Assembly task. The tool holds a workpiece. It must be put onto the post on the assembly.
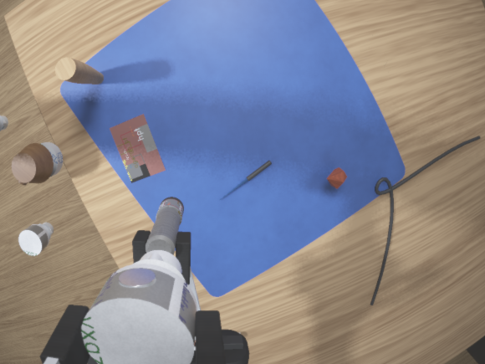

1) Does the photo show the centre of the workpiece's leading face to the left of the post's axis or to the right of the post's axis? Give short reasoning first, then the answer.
Leading end at (159, 269), post at (159, 250)
Gap along the axis ≈ 25.2 mm
Pushed straight on, it lands at (164, 249)
Its miss has a component of 4.9 px right
Scale that way ≈ 1.65 px/mm
Offset = 4.9 / 1.65 = 3.0 mm
So: Right
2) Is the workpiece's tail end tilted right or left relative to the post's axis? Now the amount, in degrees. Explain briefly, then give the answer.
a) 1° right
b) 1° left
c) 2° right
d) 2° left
Leading end at (159, 269)
50 mm back along its center line: (141, 328)
If it were straight, that would be at (144, 330)
The difference has a component of 4.0 px left
At about 2.59 px/mm, that's 4.0 / 2.59 = 1.5 mm
Its tail end leans asin(1.5 / 50) = 2° that way, so its leading end points right
So: d
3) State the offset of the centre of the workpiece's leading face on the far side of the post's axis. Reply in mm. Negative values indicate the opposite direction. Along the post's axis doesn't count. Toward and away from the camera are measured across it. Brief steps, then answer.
Leading end at (159, 269), post at (159, 250)
Gap along the axis ≈ 25.2 mm
Pushed straight on, it lands at (164, 249)
Its miss has a component of 1.8 px to the near side
Scale that way ≈ 1.48 px/mm
Offset = 1.8 / 1.48 = 1.2 mm
So: -1.2
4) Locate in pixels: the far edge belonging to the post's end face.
(157, 260)
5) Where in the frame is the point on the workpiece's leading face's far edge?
(155, 287)
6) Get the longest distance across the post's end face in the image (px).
23
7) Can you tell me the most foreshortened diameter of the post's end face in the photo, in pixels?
21
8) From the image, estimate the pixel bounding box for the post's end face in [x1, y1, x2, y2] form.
[148, 239, 171, 260]
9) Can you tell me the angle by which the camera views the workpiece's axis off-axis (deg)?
29
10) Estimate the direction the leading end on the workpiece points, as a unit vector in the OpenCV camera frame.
[0.05, -0.26, 0.96]
